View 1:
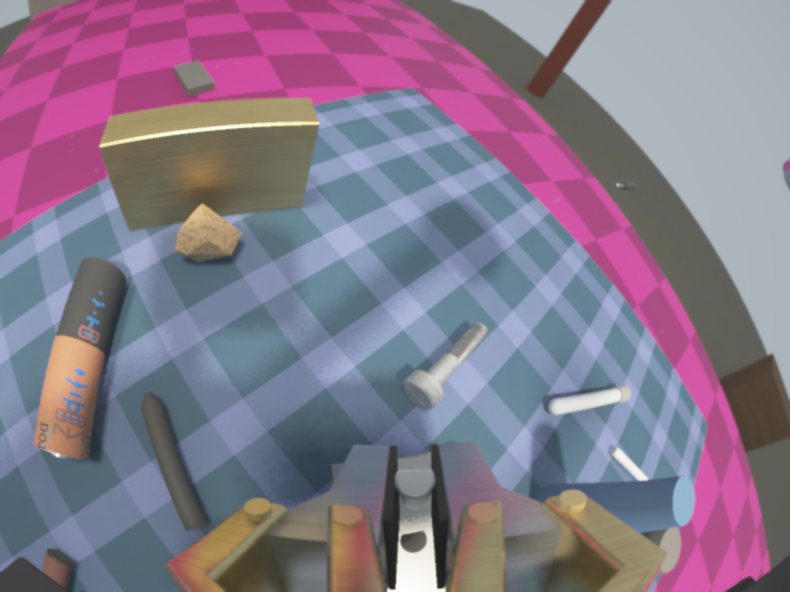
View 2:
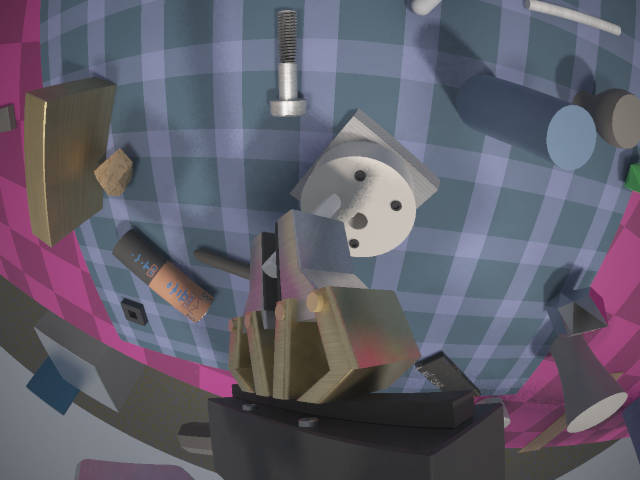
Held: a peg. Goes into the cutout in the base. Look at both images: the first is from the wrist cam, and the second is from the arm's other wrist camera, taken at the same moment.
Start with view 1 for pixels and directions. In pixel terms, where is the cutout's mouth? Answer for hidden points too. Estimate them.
(413, 540)

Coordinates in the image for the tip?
(415, 497)

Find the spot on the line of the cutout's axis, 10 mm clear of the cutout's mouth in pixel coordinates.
(422, 546)

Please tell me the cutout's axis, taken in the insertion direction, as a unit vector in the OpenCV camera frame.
[-0.20, 0.47, 0.86]

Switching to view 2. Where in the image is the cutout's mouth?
(357, 221)

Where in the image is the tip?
(332, 200)

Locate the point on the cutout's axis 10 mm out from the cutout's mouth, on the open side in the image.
(354, 234)

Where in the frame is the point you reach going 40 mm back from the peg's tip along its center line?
(275, 263)

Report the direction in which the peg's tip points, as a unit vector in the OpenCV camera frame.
[0.48, -0.58, 0.66]

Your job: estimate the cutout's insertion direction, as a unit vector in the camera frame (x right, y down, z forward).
[0.21, -0.58, 0.78]

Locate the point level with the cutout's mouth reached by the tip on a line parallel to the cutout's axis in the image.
(333, 197)

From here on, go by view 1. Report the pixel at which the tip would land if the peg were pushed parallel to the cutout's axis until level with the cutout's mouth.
(413, 497)

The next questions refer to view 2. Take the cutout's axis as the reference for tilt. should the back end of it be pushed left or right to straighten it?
right

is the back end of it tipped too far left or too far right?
left

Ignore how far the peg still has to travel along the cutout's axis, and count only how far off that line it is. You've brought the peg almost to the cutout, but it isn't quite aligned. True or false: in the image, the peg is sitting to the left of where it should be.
True

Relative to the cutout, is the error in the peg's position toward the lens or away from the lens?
Toward the lens

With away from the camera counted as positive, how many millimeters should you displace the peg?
7.8 mm

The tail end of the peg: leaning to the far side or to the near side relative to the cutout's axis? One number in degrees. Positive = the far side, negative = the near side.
+7

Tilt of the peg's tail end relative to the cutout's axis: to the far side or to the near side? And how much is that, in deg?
far side, 7°

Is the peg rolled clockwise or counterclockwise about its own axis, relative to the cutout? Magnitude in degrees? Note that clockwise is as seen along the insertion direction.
clockwise, 9°

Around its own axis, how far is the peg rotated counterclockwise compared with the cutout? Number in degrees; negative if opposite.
-9

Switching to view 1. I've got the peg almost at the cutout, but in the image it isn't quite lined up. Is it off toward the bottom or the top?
top

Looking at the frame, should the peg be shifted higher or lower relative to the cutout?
Lower

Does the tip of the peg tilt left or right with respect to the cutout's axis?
right

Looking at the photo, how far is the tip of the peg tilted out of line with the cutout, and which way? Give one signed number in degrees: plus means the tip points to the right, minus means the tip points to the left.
14°
